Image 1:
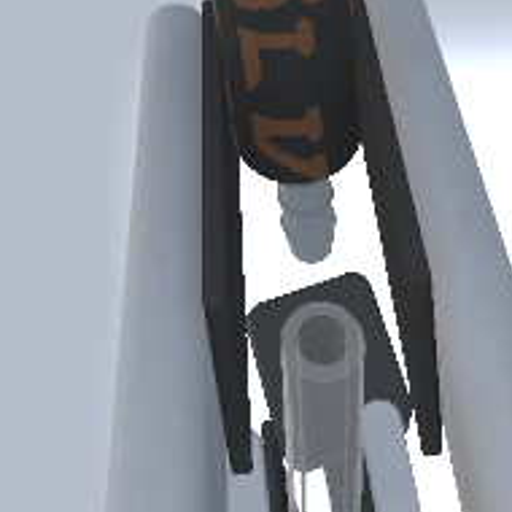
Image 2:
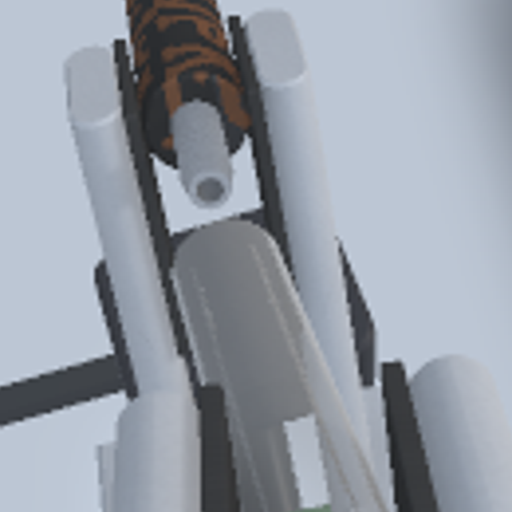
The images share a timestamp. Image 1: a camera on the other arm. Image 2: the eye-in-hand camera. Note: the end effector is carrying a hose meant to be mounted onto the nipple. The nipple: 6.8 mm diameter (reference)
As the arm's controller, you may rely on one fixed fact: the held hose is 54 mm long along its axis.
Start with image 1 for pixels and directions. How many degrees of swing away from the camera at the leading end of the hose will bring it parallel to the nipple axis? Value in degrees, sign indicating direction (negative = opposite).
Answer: -0.3
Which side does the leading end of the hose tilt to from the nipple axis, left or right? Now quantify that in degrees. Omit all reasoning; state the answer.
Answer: Right, 3.7°
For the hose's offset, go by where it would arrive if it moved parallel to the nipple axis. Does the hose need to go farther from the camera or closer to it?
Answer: Closer to the camera, by 5.0 mm.
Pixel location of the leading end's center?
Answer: (322, 339)
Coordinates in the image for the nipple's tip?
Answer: (311, 243)
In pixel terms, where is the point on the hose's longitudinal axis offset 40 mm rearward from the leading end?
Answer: (324, 495)
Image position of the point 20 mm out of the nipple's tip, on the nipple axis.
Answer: (322, 342)
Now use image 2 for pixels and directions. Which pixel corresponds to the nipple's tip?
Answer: (209, 190)
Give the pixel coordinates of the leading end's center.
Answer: (226, 267)
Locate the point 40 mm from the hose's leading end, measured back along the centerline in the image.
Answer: (309, 509)
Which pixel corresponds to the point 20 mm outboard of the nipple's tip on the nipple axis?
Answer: (227, 272)
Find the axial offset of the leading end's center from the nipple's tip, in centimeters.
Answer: 2.75 cm
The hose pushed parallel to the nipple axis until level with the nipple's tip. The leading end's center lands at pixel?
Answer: (202, 153)
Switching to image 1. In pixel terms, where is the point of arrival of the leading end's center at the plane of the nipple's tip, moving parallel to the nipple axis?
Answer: (307, 208)
